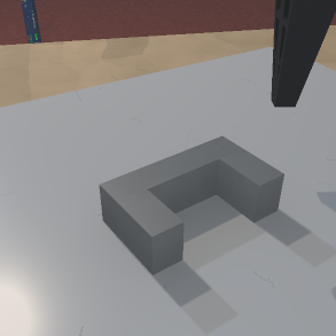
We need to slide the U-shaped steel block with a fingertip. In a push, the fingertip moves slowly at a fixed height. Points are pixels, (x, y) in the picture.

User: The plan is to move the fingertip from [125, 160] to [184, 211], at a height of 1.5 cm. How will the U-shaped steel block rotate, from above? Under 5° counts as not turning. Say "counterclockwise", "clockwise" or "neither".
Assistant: counterclockwise
